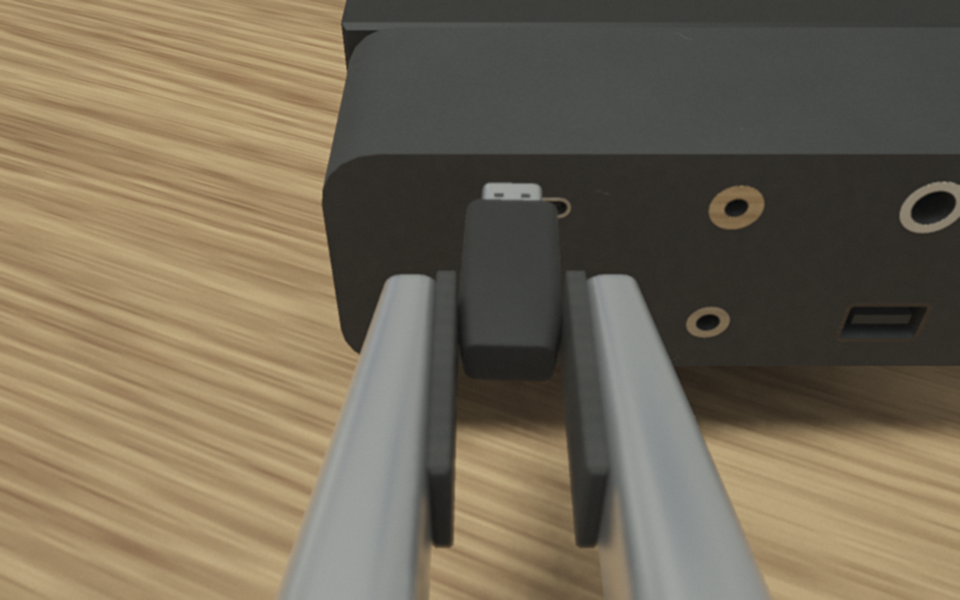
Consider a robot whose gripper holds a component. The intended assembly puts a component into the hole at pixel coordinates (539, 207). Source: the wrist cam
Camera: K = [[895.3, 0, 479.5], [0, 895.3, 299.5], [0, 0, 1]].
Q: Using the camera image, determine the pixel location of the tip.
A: (512, 190)
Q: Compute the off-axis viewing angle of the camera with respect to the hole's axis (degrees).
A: 38°
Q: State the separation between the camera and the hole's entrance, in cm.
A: 14.0 cm
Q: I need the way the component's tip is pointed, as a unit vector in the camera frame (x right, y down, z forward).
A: [0.04, -0.63, 0.78]
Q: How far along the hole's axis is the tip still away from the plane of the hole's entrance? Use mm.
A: 9.1 mm
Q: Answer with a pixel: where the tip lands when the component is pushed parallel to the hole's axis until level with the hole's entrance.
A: (510, 153)
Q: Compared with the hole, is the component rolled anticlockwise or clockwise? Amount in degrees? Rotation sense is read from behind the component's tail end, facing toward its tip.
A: 0°
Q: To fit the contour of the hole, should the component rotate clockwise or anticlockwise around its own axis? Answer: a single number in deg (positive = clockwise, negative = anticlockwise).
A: 0
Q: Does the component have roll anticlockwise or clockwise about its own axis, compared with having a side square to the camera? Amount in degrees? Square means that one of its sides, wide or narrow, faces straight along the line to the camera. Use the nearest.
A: 0°
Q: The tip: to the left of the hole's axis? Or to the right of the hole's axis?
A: left
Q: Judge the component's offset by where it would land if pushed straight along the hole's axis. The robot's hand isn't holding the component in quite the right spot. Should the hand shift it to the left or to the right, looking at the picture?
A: It should shift it to the right.
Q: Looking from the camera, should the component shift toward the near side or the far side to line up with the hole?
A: Far side
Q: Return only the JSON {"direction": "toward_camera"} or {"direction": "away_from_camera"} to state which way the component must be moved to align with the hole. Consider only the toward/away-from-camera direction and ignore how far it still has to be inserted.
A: {"direction": "away_from_camera"}
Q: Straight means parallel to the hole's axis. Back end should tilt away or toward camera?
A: away
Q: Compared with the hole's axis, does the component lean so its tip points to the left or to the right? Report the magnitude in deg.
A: right, 2°
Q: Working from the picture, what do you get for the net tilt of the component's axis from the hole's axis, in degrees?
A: 5°
